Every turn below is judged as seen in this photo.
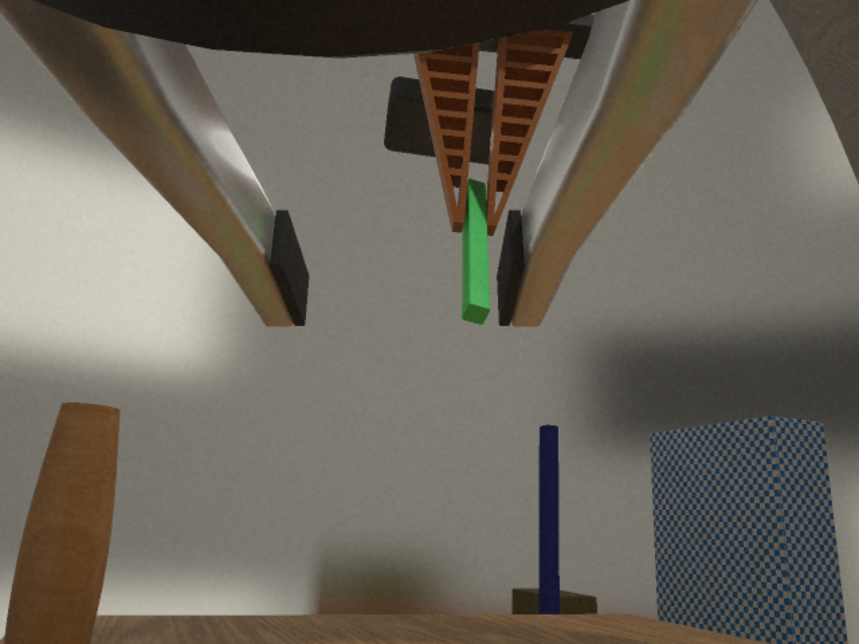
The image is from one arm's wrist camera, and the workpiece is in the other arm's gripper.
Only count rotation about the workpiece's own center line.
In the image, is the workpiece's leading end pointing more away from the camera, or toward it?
Toward
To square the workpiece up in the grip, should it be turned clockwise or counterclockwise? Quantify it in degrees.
Counterclockwise, 14 deg
